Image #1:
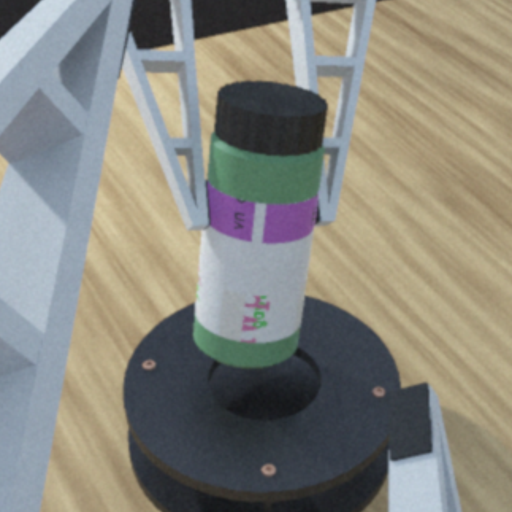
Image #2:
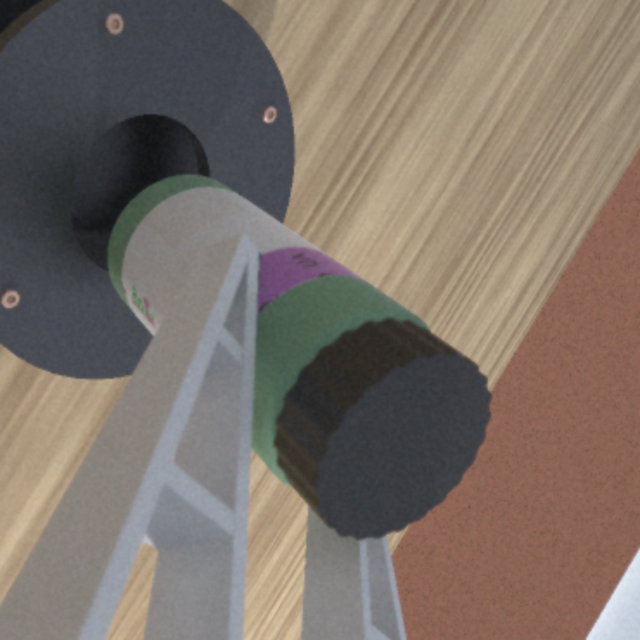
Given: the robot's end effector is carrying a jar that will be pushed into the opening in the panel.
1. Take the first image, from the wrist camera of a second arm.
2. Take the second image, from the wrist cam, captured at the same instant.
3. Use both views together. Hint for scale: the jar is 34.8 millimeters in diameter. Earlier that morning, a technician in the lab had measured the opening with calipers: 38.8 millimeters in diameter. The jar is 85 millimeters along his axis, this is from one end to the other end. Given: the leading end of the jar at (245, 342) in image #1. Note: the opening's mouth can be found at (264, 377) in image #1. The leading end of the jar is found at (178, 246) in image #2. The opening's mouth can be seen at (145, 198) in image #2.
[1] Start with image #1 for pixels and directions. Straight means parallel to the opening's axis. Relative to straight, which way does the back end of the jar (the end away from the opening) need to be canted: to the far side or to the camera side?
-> Camera side
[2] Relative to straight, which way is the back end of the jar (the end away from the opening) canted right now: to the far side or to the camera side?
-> Far side
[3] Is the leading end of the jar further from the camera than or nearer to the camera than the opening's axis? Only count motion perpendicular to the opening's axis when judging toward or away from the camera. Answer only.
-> further
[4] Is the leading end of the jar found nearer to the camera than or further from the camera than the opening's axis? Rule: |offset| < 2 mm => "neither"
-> further
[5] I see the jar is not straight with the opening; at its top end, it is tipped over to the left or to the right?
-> It is tipped to the right.
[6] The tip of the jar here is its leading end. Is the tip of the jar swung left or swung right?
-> It's swung left.
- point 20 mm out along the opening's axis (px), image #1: (265, 334)
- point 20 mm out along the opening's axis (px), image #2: (197, 224)
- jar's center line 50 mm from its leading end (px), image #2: (290, 345)
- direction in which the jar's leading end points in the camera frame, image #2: [-0.53, -0.45, 0.72]
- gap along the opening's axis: 14 mm
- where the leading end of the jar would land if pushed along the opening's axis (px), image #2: (144, 227)
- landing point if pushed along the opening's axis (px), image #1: (245, 371)
